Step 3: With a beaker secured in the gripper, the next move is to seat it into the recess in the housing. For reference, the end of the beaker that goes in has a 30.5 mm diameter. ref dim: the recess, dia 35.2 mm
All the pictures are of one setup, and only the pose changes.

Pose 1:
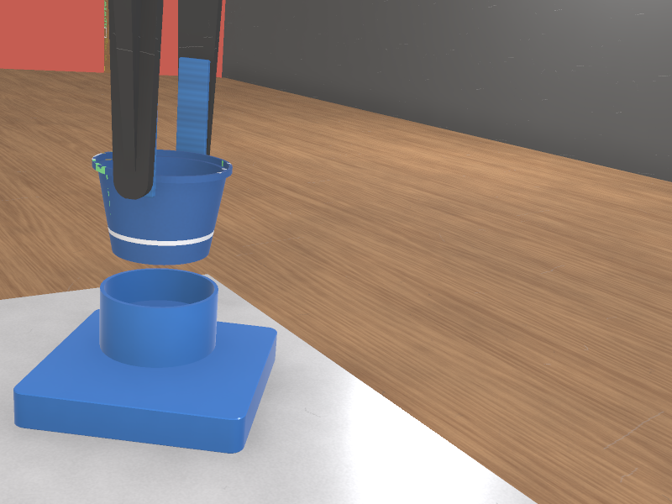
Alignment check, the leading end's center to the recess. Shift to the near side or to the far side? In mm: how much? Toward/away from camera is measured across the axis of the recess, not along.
0.0 mm
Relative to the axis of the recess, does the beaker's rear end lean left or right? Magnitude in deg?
0°
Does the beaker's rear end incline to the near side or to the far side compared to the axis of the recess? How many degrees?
0°

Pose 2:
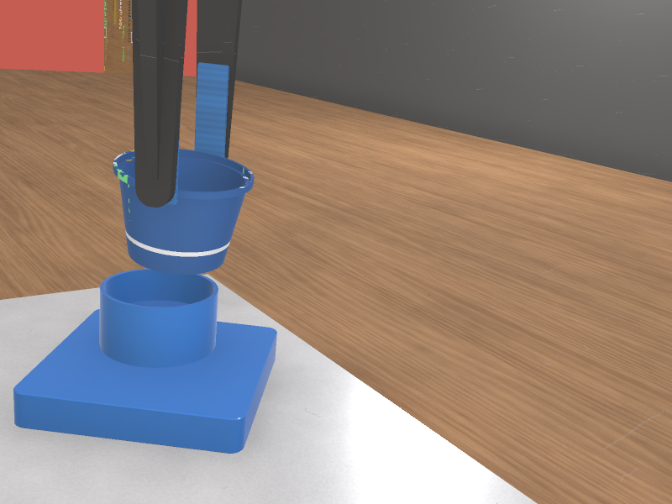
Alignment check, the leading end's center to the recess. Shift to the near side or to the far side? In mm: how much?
Far side, 1.7 mm
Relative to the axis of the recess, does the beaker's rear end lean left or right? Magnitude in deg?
Right, 3°
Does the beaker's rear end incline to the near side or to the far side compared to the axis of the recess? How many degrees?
Near side, 6°

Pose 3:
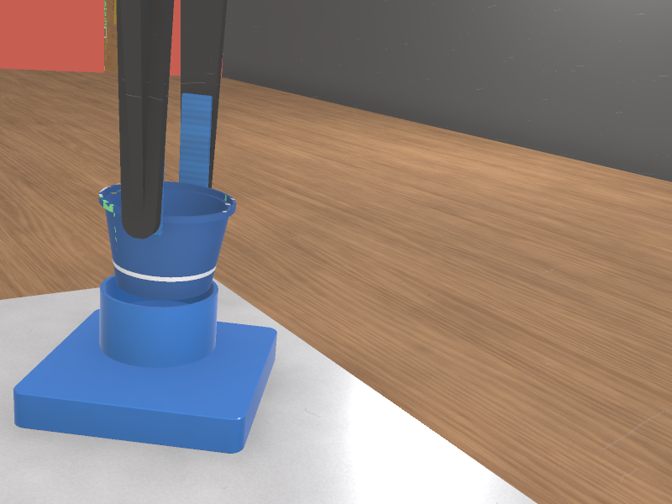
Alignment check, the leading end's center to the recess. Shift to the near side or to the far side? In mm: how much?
Near side, 1.7 mm
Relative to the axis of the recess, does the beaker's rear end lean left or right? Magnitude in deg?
Right, 1°
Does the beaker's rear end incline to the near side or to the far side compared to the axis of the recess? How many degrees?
Near side, 1°

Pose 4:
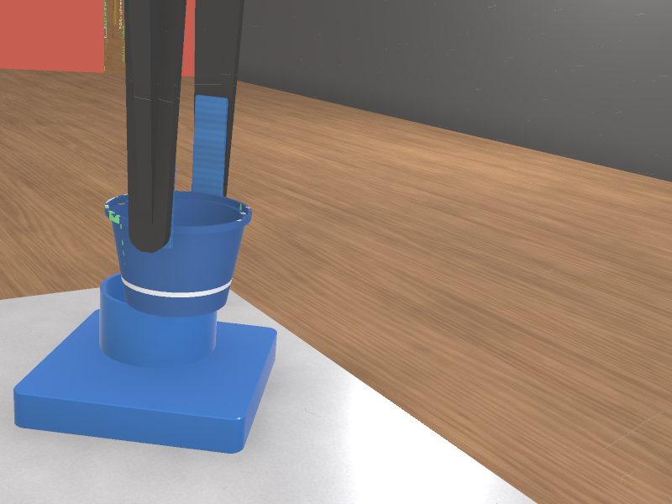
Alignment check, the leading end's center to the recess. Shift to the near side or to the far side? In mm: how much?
Far side, 16.7 mm
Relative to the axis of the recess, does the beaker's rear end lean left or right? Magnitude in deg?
0°
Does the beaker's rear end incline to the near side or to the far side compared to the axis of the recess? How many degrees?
0°

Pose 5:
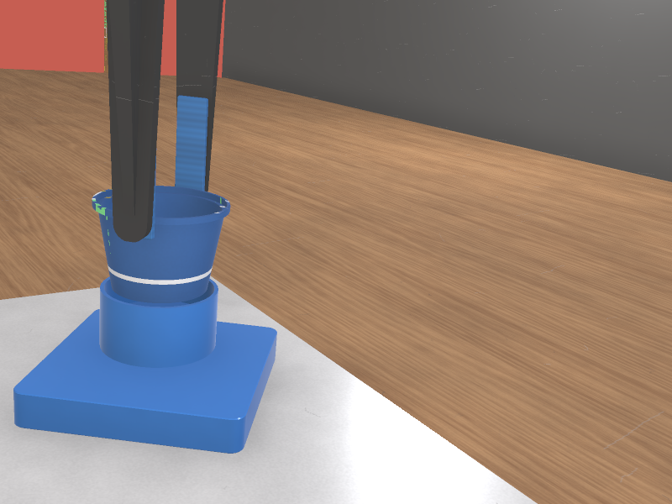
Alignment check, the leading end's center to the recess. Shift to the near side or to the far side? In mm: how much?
0.0 mm
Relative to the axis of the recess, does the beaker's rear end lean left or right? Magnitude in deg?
0°
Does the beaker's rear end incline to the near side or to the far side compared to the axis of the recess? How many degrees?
0°

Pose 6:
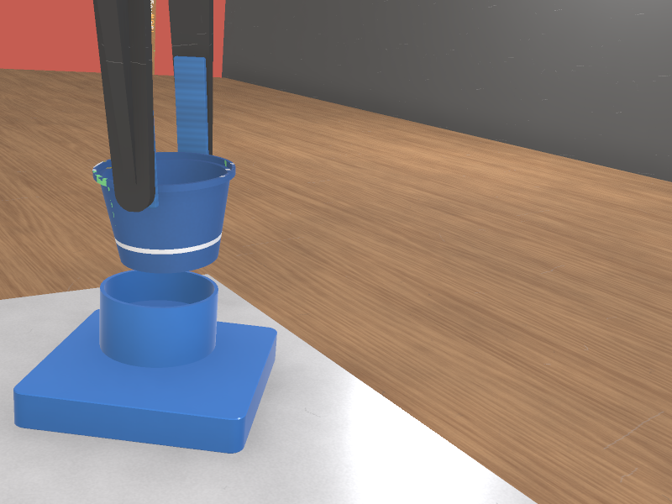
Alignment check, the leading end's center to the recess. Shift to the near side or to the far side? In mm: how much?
Far side, 4.0 mm
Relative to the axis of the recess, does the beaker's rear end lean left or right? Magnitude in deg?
Left, 4°
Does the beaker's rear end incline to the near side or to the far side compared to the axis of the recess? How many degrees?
Near side, 2°

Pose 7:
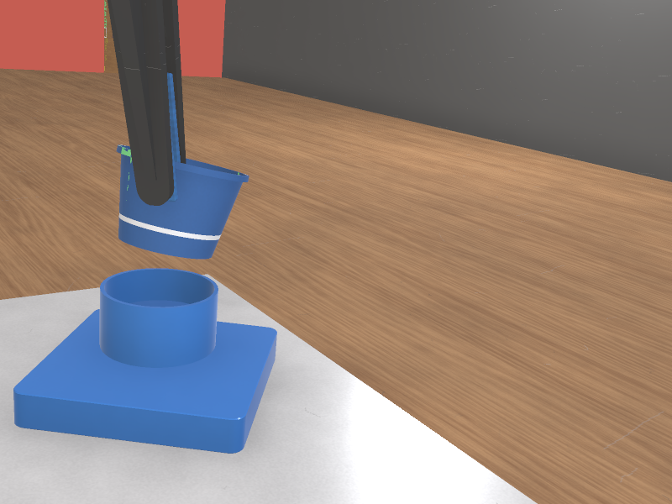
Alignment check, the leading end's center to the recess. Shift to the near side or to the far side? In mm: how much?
Near side, 3.8 mm
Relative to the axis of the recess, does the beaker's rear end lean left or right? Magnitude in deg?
Right, 10°
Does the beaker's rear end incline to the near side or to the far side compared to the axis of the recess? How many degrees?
Far side, 8°

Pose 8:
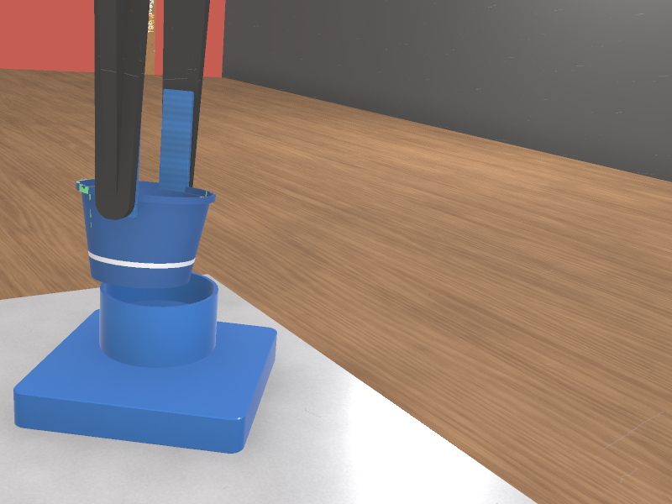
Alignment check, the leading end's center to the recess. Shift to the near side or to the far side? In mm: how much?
Far side, 2.8 mm
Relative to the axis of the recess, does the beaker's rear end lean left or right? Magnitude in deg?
Right, 3°
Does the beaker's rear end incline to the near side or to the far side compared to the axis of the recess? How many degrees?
Far side, 7°
